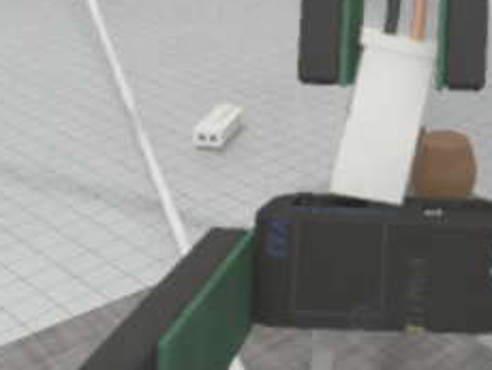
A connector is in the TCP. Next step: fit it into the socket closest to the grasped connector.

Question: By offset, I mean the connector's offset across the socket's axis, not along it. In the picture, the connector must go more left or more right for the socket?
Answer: More left

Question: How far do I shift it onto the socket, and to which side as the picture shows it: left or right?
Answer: 4.9 mm to the left

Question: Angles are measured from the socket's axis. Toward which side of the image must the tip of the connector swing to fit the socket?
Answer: Right

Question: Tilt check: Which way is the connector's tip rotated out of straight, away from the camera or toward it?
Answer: The tip is rotated 5.4° away from the camera.
